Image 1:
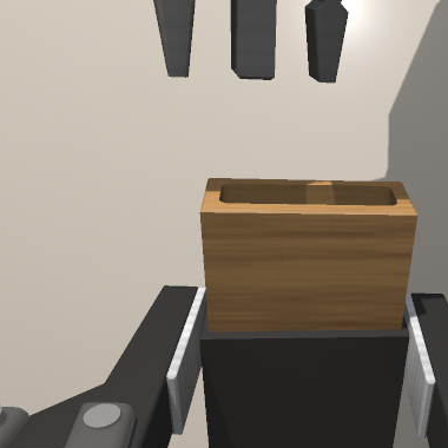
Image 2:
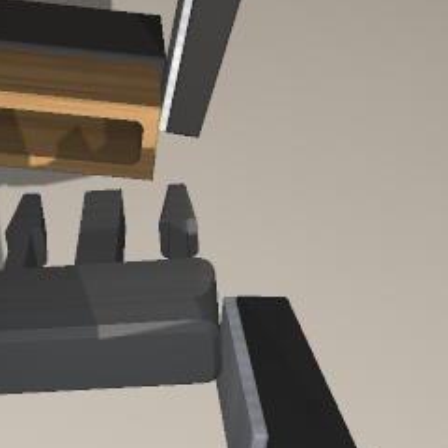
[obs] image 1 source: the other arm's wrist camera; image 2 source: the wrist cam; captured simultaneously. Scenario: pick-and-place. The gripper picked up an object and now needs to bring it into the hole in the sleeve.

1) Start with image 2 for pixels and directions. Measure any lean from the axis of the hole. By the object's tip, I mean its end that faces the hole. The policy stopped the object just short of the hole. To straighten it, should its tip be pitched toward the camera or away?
Its tip should be pitched away from the camera.

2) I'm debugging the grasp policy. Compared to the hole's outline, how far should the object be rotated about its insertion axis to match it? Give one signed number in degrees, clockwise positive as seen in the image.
11°

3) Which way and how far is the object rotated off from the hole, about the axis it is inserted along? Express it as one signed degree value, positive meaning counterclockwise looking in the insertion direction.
+11°

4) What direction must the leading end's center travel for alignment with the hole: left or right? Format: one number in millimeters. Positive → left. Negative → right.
9.4

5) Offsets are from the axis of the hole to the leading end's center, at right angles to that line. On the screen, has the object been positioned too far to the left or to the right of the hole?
It has been positioned too far to the right.

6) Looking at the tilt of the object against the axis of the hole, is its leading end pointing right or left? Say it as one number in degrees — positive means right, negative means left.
1

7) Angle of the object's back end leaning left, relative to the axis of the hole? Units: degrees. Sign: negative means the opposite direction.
1

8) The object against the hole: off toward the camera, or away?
away

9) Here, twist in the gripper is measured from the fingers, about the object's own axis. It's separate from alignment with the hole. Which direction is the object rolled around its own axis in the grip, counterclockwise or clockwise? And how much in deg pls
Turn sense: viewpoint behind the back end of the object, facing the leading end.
counterclockwise, 8°
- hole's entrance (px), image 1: (309, 194)
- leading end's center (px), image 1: (252, 76)
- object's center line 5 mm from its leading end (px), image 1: (252, 41)
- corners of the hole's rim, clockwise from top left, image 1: (222, 183), (390, 186), (399, 205), (218, 203)
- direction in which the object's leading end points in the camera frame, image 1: [-0.09, 0.88, 0.47]
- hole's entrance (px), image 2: (55, 135)
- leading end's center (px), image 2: (105, 208)
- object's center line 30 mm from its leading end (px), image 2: (93, 321)
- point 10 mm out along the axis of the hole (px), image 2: (51, 158)
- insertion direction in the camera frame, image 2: [-0.03, -0.51, 0.86]
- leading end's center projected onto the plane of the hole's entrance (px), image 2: (107, 162)
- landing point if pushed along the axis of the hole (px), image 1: (254, 184)

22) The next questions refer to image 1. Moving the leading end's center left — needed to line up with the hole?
no

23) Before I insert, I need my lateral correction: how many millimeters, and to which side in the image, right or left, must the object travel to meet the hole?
9.4 mm, right
